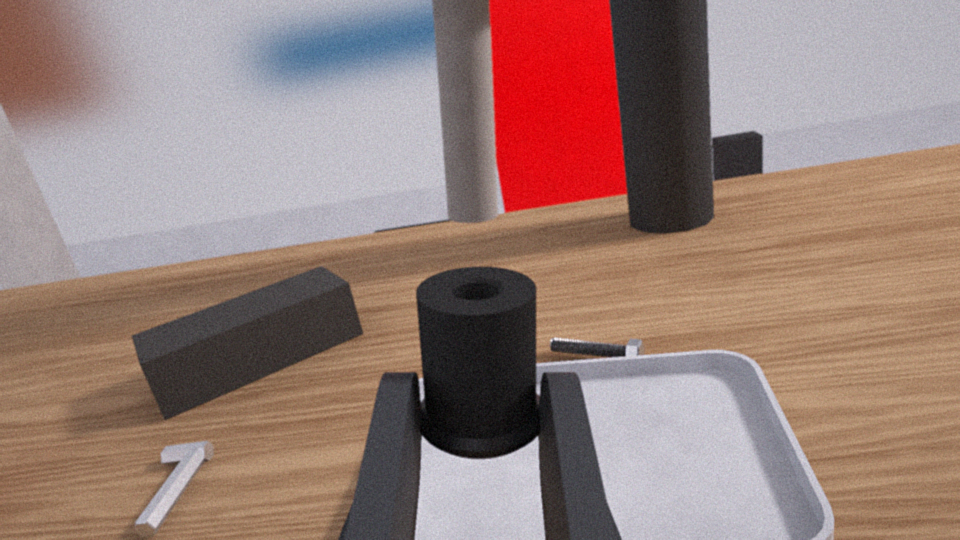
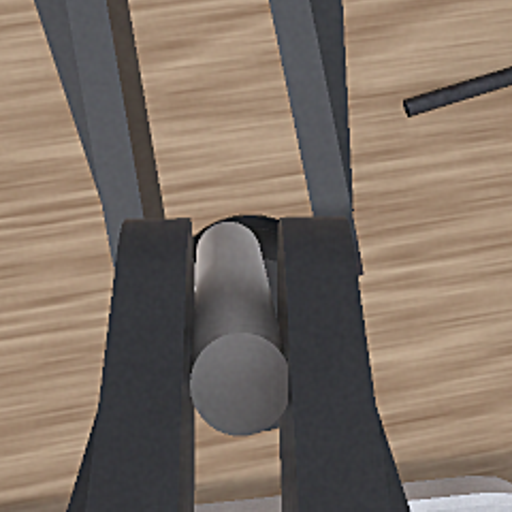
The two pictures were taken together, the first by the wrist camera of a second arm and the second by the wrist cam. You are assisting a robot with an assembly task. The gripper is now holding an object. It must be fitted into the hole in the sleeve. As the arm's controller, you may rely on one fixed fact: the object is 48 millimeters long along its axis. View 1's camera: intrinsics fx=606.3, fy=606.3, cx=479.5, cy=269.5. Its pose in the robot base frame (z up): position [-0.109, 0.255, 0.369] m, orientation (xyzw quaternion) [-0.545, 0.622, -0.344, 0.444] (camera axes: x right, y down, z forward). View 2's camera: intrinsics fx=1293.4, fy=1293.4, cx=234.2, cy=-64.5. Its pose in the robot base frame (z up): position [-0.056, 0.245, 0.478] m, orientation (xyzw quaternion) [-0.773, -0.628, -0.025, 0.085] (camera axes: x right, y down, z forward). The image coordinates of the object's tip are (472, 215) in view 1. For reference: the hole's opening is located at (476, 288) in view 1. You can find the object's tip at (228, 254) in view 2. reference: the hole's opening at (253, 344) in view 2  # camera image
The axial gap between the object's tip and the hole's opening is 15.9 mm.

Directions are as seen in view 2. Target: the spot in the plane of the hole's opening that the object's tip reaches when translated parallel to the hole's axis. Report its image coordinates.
(228, 229)
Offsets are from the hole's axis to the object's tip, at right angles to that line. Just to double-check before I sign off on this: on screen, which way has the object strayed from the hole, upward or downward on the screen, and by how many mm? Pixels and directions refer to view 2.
Upward, 12.7 mm
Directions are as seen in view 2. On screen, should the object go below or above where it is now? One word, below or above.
below
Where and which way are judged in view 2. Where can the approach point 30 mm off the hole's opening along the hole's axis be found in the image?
(260, 426)
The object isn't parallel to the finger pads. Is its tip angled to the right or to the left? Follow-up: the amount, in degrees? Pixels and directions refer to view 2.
left, 1°
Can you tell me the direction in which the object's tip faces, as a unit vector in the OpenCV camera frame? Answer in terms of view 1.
[0.05, 0.93, 0.37]
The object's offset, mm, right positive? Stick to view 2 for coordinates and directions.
-2.9 mm
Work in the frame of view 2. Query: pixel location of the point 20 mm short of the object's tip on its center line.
(232, 295)
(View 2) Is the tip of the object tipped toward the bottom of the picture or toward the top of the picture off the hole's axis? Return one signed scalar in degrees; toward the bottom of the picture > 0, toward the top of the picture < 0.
0
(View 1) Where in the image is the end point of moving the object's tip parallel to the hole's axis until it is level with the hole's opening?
(477, 325)
